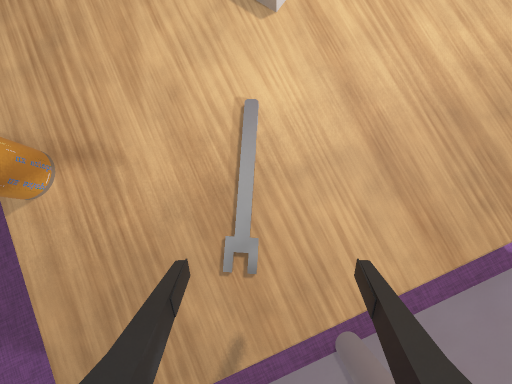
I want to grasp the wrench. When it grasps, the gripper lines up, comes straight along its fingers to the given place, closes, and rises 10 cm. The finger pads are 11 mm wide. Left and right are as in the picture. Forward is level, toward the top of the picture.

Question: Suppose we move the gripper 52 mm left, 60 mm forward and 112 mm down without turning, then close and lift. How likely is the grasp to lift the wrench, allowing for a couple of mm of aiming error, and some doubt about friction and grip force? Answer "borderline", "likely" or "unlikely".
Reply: borderline

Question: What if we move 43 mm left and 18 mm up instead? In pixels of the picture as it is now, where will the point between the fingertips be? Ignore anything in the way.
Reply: [173, 271]

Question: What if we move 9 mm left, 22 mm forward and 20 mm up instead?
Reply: [249, 221]

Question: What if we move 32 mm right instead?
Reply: [335, 267]

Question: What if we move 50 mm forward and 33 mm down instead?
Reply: [270, 181]
